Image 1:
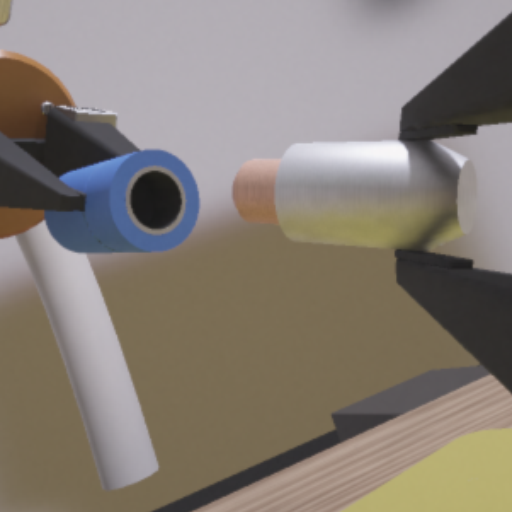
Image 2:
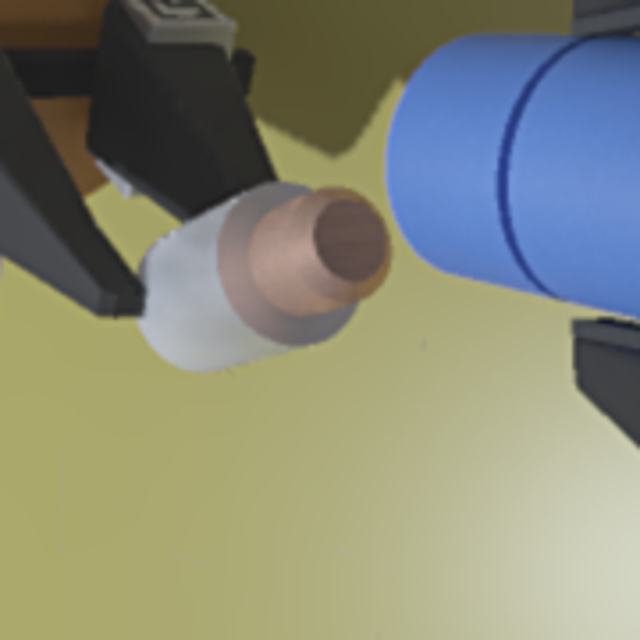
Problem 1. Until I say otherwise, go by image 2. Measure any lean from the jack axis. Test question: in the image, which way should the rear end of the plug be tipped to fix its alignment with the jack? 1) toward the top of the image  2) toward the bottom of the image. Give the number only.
1
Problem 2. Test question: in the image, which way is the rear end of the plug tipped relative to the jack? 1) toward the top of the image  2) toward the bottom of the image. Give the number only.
2
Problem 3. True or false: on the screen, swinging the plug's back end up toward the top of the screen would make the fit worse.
False
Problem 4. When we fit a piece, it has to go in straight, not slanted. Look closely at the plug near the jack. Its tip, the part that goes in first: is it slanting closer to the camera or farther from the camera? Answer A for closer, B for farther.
A
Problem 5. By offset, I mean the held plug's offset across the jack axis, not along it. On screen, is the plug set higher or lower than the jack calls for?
lower
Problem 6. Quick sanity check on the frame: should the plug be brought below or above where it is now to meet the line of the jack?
Above
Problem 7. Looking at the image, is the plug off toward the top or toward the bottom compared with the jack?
It's off toward the bottom of the image.
